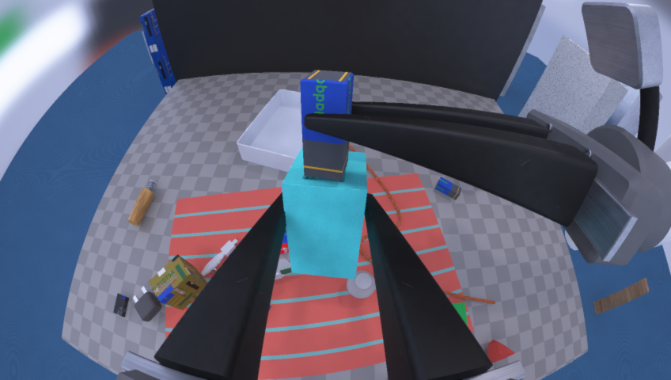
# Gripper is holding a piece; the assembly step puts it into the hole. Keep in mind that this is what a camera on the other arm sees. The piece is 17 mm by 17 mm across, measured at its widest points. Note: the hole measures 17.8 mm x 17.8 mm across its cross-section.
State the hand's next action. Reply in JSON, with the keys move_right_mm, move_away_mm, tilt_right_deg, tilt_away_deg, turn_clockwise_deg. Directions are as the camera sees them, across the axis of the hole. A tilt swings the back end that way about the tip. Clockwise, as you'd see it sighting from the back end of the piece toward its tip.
{"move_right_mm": -0.6, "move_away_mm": 5.1, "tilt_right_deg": 1, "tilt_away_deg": 8, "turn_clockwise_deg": -6}

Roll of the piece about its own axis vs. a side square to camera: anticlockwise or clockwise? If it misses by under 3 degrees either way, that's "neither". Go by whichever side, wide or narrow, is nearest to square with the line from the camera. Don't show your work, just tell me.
Clockwise

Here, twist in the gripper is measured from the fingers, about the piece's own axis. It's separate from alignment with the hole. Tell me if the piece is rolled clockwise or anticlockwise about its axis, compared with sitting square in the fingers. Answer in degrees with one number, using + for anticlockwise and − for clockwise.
0

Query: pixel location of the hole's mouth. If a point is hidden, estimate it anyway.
(325, 170)

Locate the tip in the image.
(327, 168)

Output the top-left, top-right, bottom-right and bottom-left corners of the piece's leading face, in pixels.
(315, 158), (345, 162), (339, 181), (306, 176)

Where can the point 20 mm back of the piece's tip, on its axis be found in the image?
(327, 130)

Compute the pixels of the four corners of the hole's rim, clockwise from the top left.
(311, 161), (344, 164), (342, 181), (304, 178)

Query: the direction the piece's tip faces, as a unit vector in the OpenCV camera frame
[-0.03, 0.76, 0.65]

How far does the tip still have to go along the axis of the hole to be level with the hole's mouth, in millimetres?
4 mm

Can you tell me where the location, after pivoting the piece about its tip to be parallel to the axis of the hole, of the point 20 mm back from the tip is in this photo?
(328, 128)

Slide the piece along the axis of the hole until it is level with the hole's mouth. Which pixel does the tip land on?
(326, 175)
